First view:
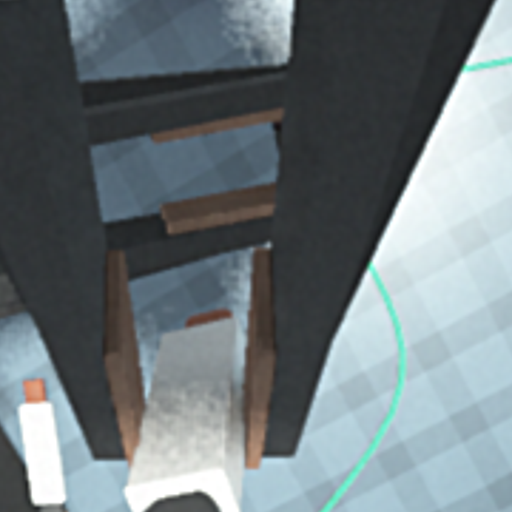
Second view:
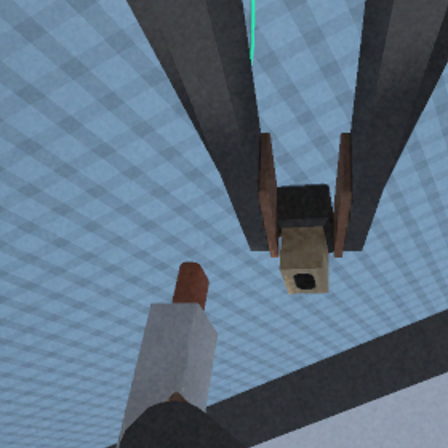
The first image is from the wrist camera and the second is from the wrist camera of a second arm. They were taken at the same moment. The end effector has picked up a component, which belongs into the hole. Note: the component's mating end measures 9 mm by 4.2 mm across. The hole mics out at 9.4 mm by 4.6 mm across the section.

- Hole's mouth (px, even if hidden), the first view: (336, 167)
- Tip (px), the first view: (210, 321)
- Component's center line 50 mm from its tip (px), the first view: (186, 483)
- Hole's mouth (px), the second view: (304, 281)
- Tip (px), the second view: (195, 272)
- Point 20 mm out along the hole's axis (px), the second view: (302, 360)
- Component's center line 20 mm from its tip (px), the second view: (176, 368)
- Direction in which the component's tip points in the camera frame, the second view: [0.07, -0.83, 0.55]
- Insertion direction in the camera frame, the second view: [0.03, -0.88, 0.47]
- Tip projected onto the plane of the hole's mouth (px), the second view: (200, 229)
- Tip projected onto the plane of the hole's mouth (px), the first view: (209, 299)
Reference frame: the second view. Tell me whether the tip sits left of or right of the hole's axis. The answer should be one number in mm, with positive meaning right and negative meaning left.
-24.4
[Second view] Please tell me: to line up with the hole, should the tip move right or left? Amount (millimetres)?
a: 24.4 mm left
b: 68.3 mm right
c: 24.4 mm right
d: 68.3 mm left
c
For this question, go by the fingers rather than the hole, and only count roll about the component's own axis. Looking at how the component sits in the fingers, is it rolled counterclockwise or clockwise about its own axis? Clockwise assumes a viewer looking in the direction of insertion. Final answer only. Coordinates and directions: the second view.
Counterclockwise
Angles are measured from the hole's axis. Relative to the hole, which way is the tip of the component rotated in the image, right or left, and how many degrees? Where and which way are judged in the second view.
Right, 3 degrees
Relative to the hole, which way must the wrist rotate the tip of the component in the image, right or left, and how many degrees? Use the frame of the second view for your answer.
Left, 3 degrees
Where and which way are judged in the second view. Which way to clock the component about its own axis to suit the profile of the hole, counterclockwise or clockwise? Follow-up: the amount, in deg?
Clockwise, 1°
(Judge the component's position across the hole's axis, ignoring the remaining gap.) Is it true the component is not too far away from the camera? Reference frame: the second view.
Yes
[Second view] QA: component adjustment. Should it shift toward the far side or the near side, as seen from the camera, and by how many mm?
Far side, 23.5 mm
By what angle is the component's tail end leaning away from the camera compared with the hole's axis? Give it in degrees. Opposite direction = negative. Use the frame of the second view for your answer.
-5
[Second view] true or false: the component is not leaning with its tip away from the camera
false
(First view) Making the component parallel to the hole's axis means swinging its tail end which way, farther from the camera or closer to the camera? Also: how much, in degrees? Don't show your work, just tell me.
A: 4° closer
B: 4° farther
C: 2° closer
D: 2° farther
C
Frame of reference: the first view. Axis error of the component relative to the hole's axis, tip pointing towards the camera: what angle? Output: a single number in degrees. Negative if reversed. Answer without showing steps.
2
